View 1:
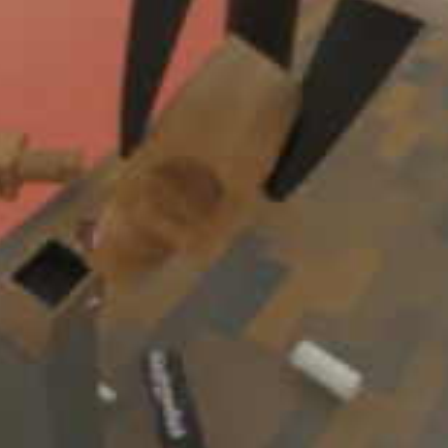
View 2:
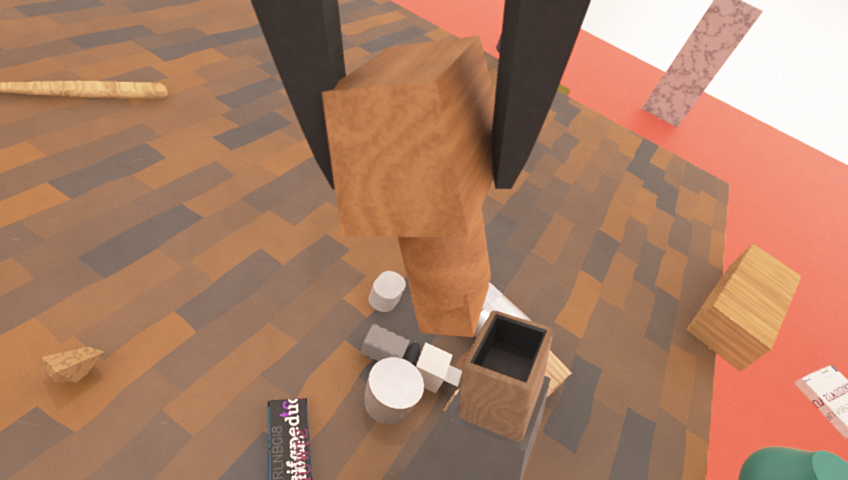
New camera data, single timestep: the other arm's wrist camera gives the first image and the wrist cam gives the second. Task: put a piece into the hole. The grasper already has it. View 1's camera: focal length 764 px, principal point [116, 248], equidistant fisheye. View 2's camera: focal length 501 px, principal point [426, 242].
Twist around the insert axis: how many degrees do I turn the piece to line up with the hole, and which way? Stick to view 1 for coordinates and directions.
9°, clockwise

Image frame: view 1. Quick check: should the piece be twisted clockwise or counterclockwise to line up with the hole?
clockwise

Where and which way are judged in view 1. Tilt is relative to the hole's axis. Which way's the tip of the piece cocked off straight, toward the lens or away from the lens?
Away

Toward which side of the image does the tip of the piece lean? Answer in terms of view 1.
Left

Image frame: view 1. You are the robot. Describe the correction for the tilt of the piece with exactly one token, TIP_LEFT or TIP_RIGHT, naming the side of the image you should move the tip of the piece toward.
TIP_RIGHT

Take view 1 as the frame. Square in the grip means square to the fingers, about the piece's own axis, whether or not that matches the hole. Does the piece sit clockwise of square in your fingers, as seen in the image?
Yes

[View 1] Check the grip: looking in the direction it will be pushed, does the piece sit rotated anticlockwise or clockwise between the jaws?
It sits rotated clockwise between the jaws.

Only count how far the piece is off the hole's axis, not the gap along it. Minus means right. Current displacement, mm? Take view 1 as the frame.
-17 mm

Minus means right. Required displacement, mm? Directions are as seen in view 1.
17 mm
